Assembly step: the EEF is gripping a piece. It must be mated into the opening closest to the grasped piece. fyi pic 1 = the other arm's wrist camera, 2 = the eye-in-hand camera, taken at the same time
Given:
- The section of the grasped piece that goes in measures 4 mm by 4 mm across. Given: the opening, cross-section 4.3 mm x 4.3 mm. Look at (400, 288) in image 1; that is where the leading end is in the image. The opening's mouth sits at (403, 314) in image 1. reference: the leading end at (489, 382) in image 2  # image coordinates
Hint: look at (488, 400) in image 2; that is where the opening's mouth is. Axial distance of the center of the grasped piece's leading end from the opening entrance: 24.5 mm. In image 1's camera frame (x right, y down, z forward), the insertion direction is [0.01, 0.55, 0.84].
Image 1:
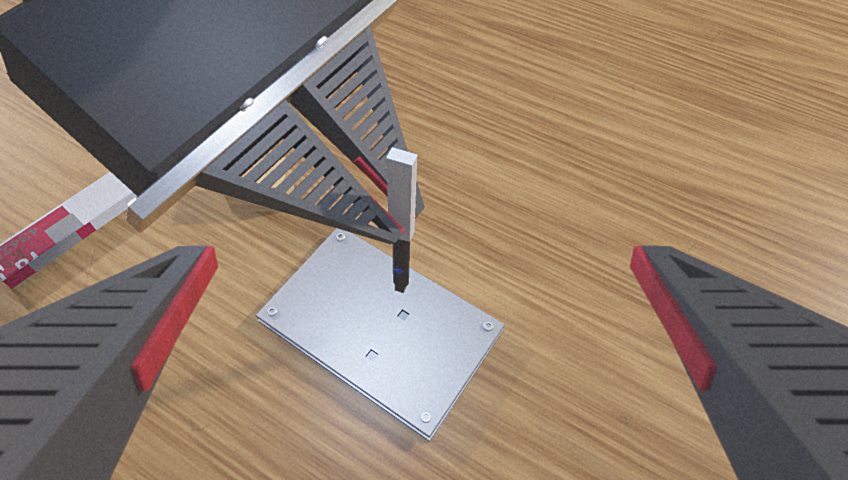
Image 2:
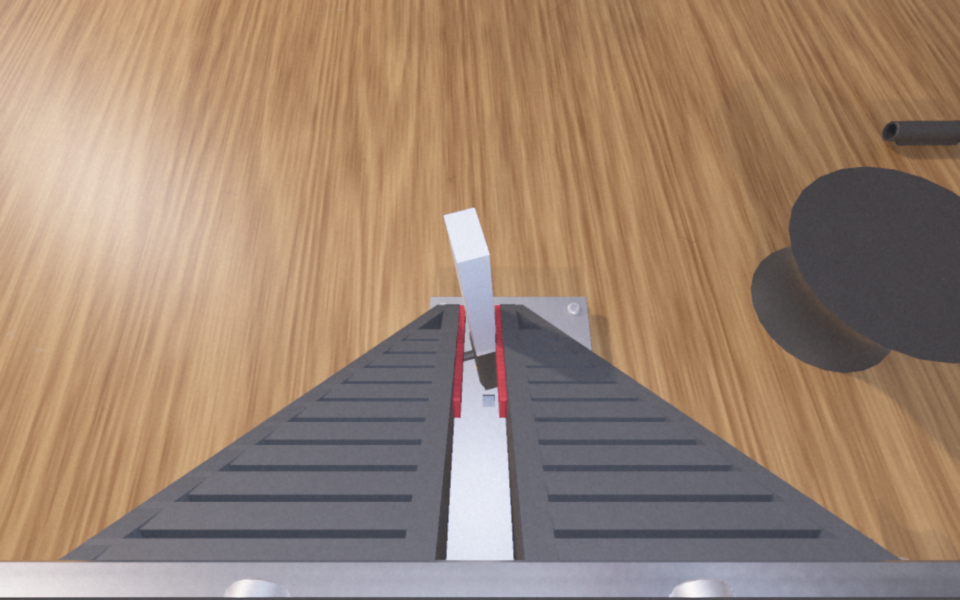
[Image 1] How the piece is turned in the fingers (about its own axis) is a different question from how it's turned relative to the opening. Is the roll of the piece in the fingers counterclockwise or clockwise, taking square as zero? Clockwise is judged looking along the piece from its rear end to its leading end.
Counterclockwise
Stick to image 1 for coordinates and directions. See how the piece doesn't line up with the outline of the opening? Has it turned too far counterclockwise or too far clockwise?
counterclockwise
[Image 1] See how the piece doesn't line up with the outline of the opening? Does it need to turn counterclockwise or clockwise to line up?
clockwise
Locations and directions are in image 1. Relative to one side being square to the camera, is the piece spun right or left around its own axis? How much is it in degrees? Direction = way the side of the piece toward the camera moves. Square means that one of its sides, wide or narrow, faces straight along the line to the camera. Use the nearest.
Can't tell exactly from this view: somewhere between 42° left and 12° left. I'd look again from closer, or from another side.
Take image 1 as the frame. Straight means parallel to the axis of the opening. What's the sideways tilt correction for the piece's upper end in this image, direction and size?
Left, 3°
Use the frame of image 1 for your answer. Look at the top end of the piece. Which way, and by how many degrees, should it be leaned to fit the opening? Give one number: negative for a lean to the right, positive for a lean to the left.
+3°
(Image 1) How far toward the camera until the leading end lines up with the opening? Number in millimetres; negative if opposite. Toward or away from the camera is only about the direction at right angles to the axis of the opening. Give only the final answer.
0.1
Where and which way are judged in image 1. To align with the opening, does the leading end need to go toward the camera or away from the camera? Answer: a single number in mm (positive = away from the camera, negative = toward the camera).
-0.1
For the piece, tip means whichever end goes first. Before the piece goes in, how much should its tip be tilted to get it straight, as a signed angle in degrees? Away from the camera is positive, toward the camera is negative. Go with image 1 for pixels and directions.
+2°
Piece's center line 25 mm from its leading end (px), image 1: (401, 254)
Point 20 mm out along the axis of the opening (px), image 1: (401, 293)
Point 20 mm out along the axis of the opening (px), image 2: (489, 386)
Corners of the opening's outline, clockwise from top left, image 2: (482, 394), (494, 394), (495, 407), (482, 407)
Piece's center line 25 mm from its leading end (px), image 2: (485, 355)
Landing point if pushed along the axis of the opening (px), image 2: (488, 401)
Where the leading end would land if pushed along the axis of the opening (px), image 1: (403, 314)
